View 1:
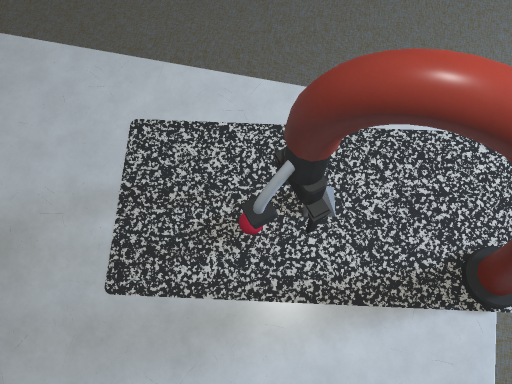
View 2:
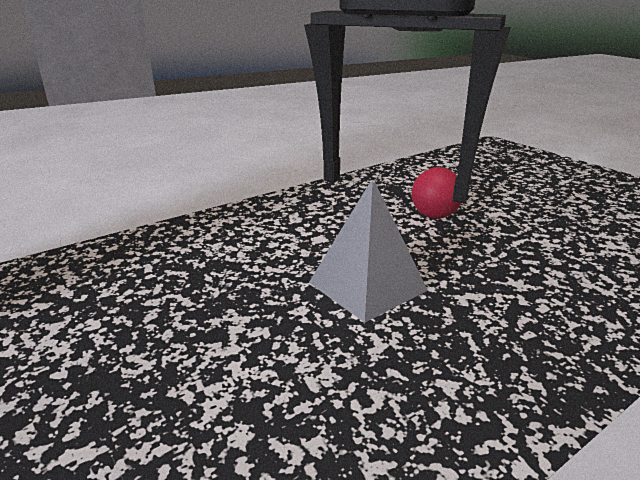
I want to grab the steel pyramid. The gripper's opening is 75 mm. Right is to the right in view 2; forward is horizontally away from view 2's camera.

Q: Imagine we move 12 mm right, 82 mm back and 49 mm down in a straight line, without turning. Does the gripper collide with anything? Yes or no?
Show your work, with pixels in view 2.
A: Path of the gripper's tip: (392, 189) to (429, 336)
Height above the table: 43 mm to -6 mm
After 49 mm, a finger hits the steel pyramid at (345, 248).
Answer: Yes
